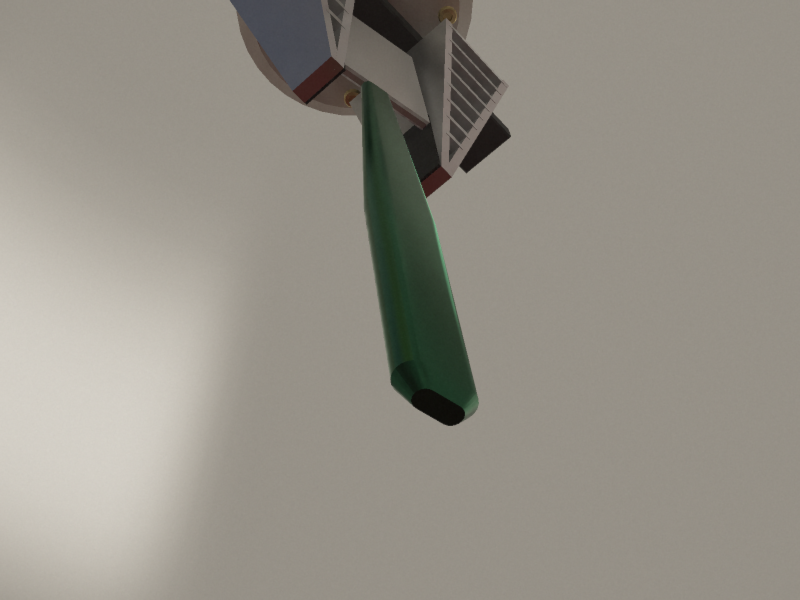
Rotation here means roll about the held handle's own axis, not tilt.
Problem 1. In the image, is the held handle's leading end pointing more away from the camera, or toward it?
toward

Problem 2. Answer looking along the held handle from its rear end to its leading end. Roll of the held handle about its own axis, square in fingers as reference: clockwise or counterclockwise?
clockwise

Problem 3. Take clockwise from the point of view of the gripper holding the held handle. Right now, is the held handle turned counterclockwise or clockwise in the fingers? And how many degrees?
10.2° clockwise

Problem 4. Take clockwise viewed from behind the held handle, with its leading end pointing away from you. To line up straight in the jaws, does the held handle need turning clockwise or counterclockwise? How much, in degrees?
10.2° counterclockwise

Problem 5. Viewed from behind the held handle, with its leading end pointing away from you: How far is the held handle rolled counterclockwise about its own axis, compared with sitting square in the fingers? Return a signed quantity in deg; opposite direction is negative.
-10.2
